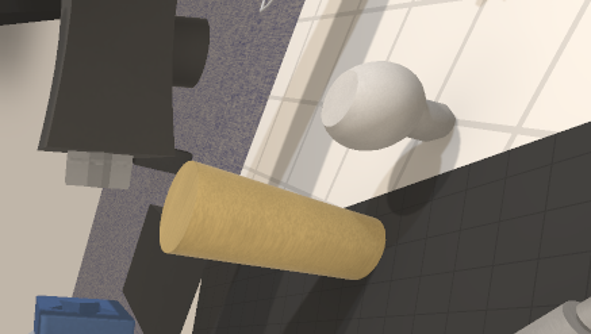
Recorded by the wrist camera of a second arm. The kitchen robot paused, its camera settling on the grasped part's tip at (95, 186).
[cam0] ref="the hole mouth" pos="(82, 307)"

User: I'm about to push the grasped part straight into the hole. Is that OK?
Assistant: Yes. It's lined up and straight, so push it straight in.
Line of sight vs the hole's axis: 77°
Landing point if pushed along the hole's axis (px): (82, 307)
